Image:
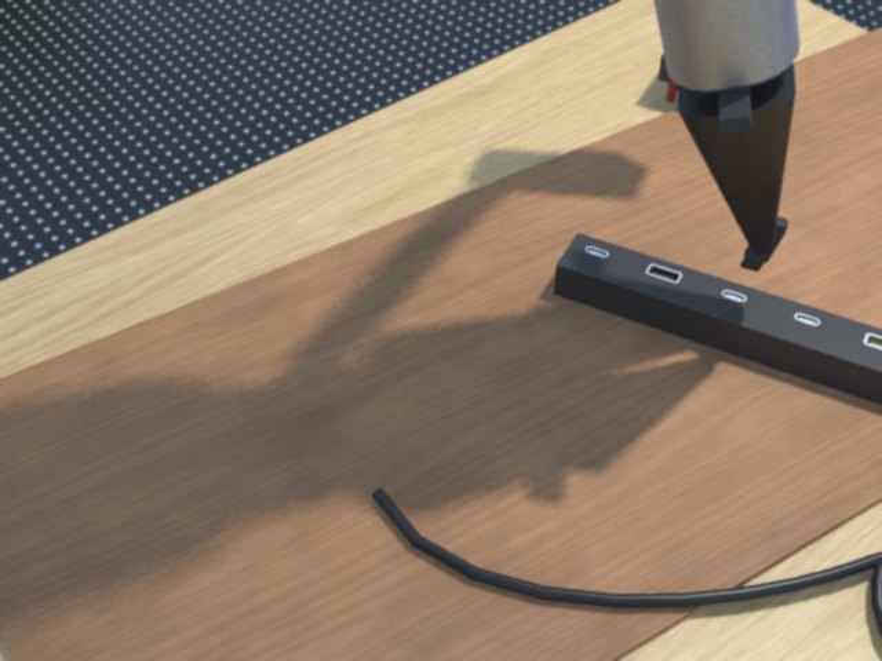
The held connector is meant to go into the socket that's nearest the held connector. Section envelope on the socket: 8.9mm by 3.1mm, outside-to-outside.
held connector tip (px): (749, 267)
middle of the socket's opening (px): (734, 295)
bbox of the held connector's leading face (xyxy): [739, 263, 759, 271]
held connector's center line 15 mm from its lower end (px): (763, 244)
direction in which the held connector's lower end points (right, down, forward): [-0.16, 0.57, 0.80]
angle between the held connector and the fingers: 28°
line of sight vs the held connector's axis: 45°
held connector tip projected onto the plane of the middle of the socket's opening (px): (742, 298)
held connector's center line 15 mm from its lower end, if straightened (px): (756, 239)

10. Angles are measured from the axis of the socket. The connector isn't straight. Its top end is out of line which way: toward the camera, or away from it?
toward

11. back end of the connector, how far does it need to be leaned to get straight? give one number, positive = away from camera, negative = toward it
+5°

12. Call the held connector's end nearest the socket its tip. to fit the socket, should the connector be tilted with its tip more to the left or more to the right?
right

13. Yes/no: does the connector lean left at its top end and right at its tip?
no

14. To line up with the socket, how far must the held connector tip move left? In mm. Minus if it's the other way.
3.4

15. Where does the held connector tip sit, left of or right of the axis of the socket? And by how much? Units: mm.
3.4 mm right

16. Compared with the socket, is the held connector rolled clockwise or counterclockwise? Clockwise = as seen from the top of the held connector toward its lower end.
counterclockwise

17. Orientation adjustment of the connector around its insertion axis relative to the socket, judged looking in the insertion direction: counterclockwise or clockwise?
clockwise

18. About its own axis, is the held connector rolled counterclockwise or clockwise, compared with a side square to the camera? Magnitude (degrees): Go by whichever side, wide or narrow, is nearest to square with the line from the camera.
21° counterclockwise
